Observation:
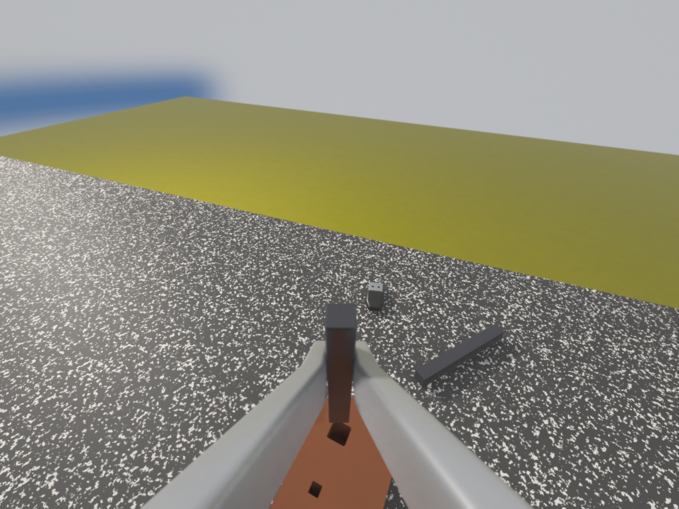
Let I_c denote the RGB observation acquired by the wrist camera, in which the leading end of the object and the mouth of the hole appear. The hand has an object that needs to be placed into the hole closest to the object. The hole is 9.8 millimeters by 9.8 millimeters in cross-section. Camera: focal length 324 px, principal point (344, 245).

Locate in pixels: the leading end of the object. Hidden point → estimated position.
(339, 412)

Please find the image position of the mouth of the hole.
(339, 432)

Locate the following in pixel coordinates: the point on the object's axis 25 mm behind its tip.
(339, 390)

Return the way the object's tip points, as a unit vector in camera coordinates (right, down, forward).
[-0.02, 0.71, 0.70]

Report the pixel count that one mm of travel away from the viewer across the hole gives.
2.1

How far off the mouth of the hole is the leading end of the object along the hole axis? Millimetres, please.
20 mm

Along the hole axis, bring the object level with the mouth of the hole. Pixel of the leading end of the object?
(333, 430)

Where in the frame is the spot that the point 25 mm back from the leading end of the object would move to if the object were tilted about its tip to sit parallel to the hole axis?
(348, 384)

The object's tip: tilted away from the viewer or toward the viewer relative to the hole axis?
away

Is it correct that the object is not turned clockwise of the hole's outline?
Yes

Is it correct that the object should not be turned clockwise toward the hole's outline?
No

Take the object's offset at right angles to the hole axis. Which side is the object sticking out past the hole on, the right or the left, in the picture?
left

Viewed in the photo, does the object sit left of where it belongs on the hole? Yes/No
Yes

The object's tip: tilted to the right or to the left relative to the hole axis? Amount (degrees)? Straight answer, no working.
6° right

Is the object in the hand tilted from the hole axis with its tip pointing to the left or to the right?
right
